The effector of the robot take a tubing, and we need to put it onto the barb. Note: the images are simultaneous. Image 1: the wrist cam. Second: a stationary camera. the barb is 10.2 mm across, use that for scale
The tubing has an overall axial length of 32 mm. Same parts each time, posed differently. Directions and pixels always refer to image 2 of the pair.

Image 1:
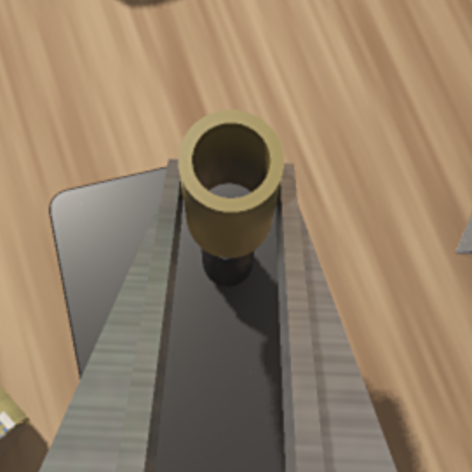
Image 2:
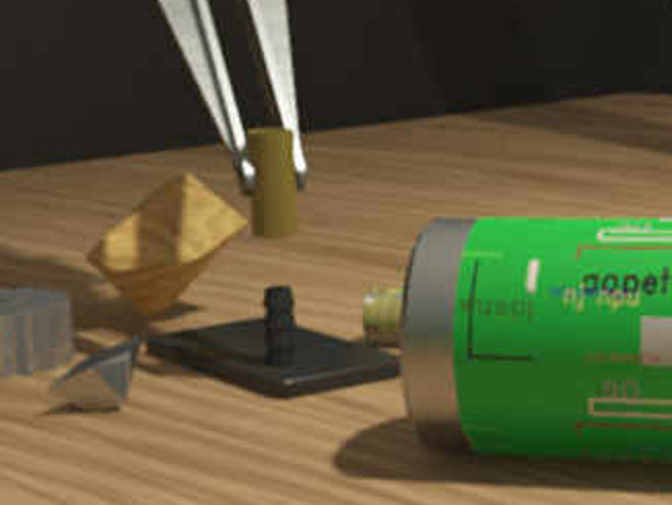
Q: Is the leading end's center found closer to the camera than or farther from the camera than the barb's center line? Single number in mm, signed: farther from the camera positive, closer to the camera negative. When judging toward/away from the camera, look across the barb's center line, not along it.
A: 0

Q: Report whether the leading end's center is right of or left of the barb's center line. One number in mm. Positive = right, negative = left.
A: 0
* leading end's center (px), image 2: [275, 234]
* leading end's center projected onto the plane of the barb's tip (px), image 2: [277, 287]
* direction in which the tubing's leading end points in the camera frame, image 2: [0.04, 0.99, 0.10]
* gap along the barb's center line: 17 mm

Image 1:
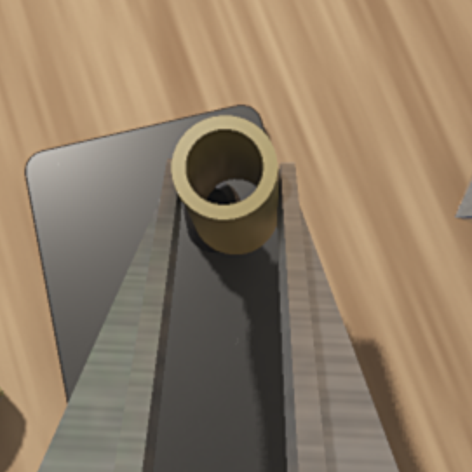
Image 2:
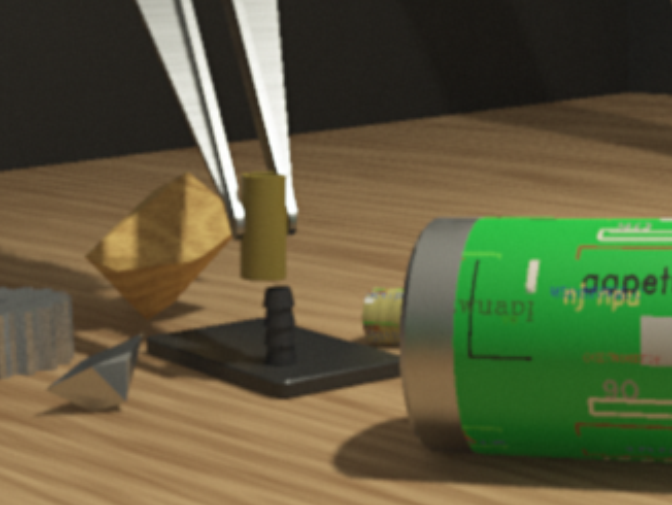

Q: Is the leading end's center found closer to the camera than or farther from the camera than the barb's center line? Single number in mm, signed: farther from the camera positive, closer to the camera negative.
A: 1

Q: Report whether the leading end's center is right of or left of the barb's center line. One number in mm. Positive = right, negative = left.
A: -4
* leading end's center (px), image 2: [263, 278]
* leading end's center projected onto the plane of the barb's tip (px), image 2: [263, 288]
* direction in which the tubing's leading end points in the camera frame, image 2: [-0.02, 1.00, 0.08]
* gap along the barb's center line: 3 mm

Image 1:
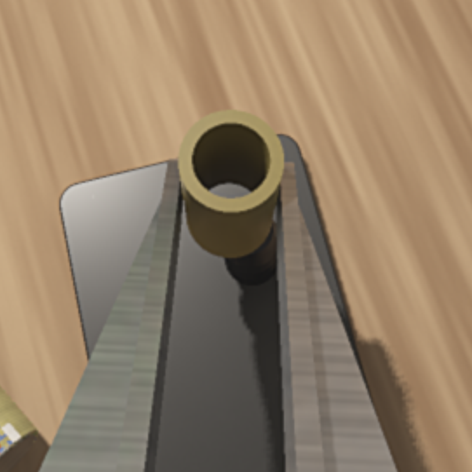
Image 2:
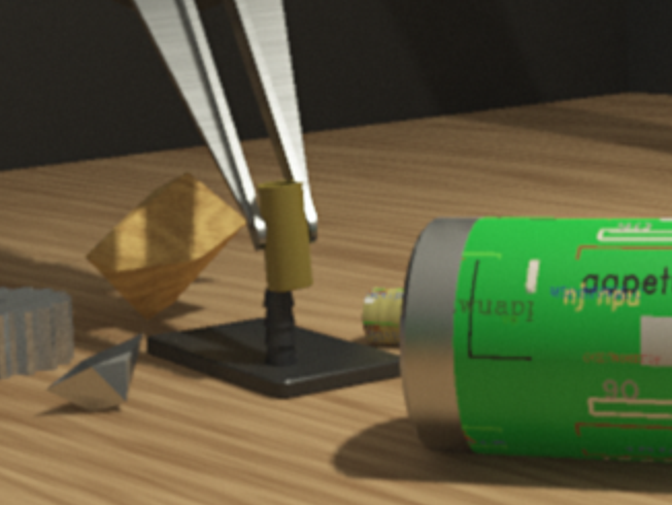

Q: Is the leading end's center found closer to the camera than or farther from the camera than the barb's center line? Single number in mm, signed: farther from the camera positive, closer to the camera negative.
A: -1

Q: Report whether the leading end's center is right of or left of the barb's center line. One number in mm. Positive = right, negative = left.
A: 4
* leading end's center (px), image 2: [290, 286]
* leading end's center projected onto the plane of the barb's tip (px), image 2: [290, 288]
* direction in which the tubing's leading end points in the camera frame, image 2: [0.09, 0.99, 0.12]
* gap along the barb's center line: 0 mm

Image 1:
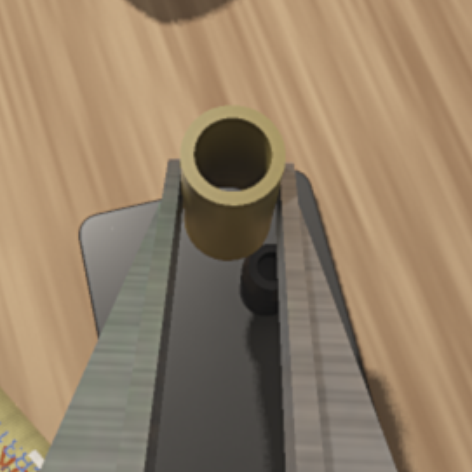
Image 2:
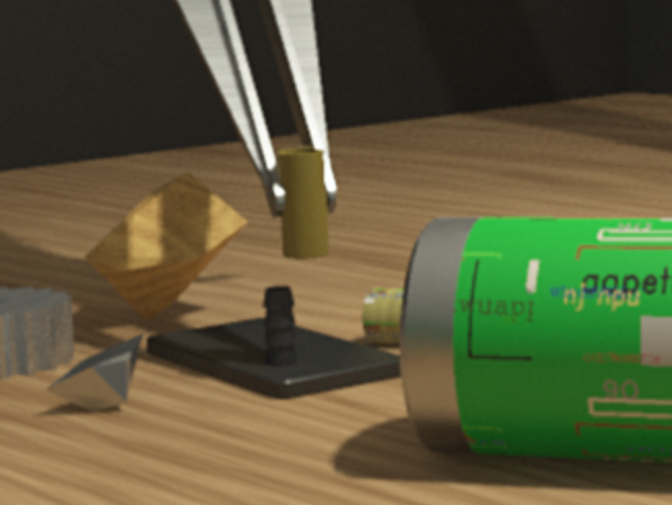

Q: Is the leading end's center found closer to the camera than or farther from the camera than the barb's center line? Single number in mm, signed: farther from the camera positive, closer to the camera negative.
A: -3

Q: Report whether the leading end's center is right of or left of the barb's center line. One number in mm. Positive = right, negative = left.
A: 9
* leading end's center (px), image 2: [306, 254]
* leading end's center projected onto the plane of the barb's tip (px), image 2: [307, 288]
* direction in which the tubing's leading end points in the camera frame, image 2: [0.04, 0.99, 0.14]
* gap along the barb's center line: 10 mm

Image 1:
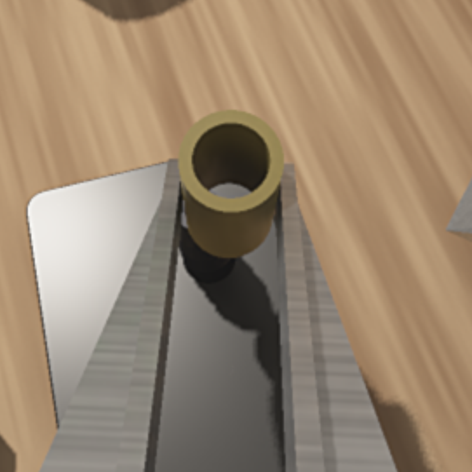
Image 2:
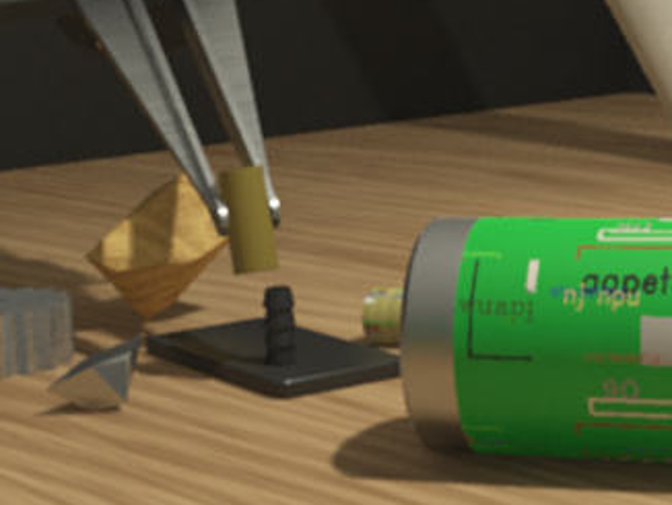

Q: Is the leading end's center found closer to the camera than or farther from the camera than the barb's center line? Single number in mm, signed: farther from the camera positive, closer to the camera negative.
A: 2

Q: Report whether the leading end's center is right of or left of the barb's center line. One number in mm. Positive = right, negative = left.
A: -6
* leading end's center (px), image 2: [256, 271]
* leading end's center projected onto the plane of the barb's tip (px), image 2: [257, 287]
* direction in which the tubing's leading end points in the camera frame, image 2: [0.16, 0.99, -0.04]
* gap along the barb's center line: 5 mm

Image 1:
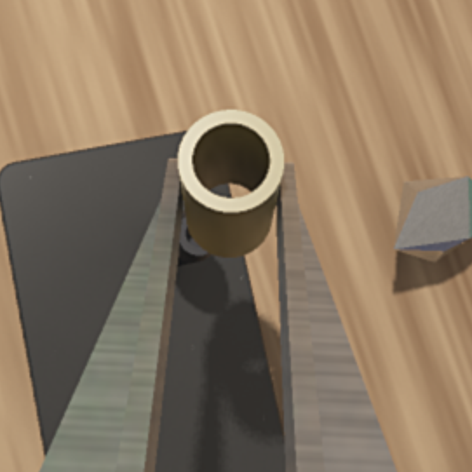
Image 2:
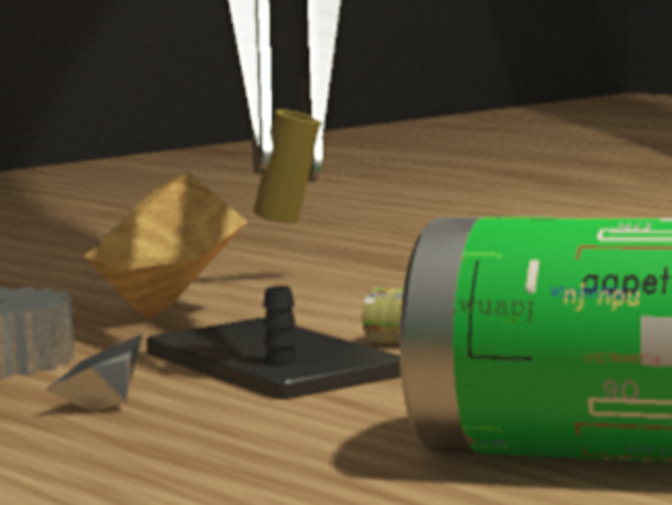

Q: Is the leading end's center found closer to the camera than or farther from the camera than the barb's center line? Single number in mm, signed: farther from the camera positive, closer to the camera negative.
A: -1

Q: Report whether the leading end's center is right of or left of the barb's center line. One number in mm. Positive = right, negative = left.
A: 0
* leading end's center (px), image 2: [275, 217]
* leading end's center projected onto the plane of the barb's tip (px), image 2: [278, 288]
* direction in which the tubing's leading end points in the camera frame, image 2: [-0.23, 0.96, 0.15]
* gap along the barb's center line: 22 mm
